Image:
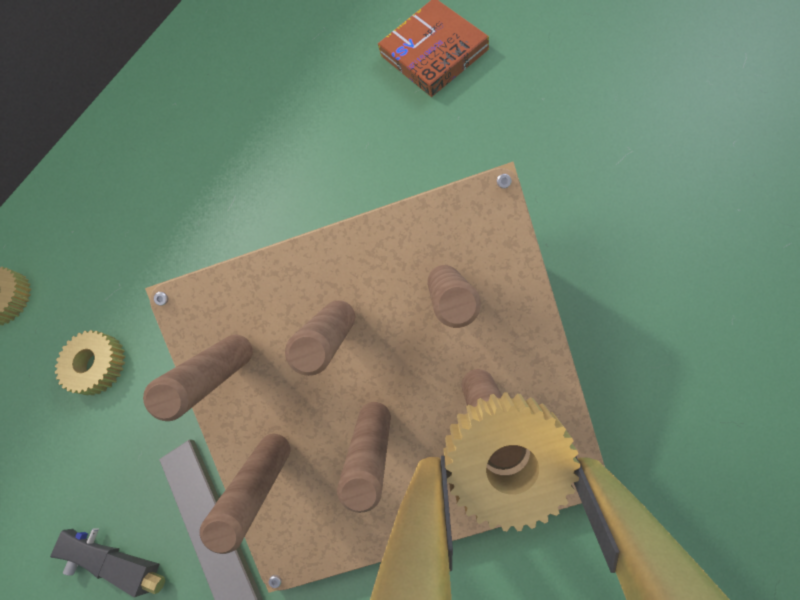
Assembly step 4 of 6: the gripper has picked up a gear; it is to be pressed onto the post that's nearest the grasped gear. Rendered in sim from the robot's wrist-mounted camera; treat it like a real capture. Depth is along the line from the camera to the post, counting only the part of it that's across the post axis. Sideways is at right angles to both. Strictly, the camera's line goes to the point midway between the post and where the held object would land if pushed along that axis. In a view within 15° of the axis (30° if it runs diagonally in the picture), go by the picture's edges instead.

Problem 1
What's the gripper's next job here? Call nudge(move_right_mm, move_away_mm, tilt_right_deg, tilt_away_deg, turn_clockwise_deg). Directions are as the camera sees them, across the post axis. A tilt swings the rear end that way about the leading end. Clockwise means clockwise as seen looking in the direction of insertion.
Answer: nudge(-0.1, 0.0, 0, 0, 0)
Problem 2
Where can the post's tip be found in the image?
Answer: [504, 450]
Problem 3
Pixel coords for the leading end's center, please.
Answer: [505, 452]
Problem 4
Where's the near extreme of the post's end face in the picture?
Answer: [498, 434]
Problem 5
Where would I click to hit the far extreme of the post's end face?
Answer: [510, 466]
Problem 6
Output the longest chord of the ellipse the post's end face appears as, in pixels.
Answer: 36
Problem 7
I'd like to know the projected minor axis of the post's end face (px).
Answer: 33
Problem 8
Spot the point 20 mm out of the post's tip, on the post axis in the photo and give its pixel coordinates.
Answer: [520, 488]
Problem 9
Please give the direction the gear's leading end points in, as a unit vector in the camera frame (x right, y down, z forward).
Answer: [0.03, -0.14, 0.99]
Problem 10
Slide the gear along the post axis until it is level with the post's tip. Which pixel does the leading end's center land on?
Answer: [504, 450]
